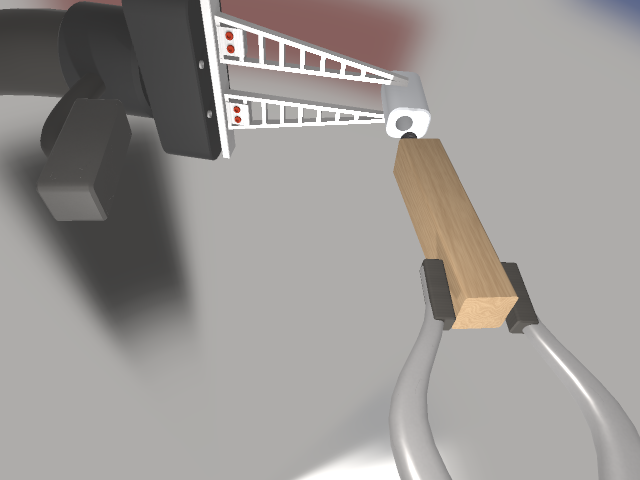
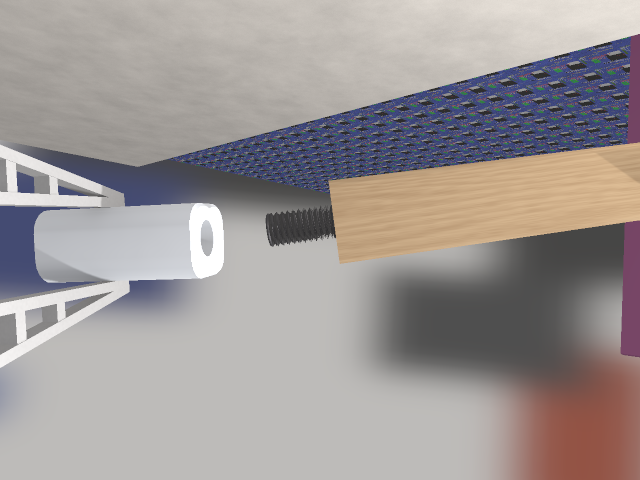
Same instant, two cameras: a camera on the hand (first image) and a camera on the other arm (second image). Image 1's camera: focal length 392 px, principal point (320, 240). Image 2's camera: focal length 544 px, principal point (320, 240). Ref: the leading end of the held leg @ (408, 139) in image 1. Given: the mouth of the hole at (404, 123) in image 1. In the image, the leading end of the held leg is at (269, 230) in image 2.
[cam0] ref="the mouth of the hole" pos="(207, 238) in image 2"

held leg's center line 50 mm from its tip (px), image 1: (430, 190)
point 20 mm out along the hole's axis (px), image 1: (407, 142)
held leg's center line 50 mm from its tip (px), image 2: (444, 206)
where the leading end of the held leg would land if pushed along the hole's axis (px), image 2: (206, 232)
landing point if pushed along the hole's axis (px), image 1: (404, 121)
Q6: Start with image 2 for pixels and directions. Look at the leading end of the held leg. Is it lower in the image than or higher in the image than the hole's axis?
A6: higher
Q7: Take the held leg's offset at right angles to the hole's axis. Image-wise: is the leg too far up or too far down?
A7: Too far up
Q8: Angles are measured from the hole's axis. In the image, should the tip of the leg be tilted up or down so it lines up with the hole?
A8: up
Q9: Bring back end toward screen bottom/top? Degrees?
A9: Toward screen bottom, 5°
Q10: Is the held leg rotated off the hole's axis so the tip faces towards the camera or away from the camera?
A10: towards
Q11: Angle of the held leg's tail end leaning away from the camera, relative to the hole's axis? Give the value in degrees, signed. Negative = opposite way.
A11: 5
